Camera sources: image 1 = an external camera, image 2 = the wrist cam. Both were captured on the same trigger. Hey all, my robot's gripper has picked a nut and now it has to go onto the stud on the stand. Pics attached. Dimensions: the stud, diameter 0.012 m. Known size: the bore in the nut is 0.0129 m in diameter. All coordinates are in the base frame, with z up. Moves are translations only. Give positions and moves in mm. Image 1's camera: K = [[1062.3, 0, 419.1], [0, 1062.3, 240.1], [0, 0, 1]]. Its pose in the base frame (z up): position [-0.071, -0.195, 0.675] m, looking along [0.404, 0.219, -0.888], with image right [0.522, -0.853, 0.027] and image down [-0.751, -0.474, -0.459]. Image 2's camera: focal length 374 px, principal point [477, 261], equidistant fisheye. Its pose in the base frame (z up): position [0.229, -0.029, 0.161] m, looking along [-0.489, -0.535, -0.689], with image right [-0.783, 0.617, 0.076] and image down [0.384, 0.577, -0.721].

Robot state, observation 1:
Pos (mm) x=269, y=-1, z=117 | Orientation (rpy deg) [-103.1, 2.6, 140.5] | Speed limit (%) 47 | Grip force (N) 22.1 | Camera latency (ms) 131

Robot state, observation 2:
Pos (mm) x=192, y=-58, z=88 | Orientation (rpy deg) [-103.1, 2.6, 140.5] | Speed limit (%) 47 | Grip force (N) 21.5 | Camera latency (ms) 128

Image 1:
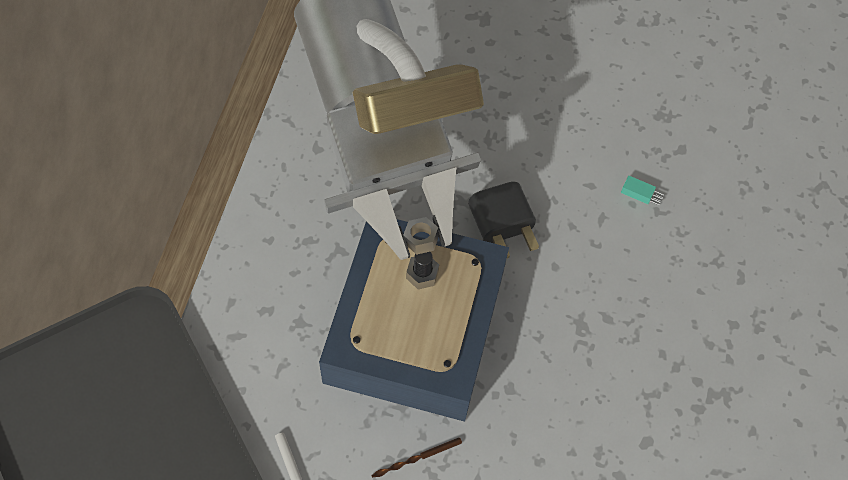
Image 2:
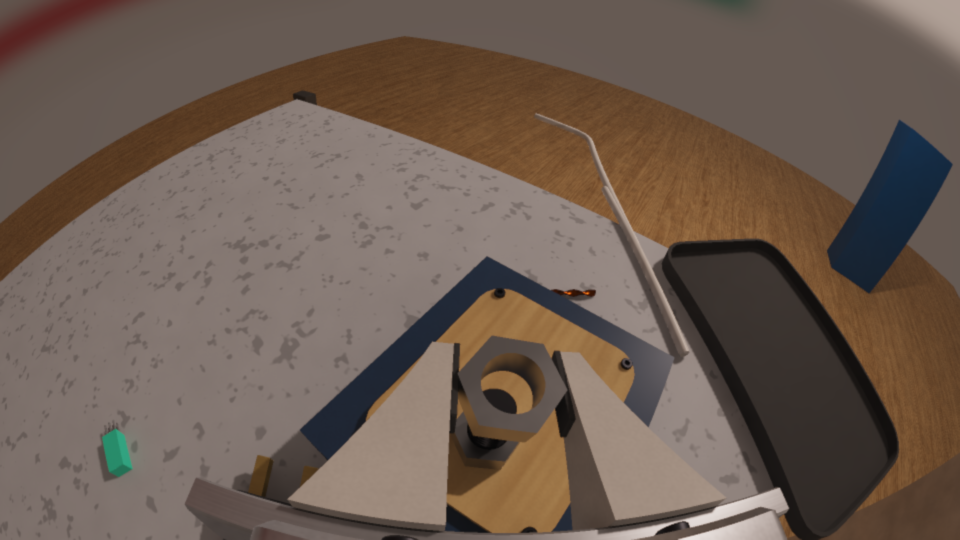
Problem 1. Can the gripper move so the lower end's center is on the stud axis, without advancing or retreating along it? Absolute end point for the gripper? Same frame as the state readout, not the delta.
x=189, y=-61, z=88

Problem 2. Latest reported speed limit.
47%

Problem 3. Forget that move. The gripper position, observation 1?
x=269, y=-1, z=117
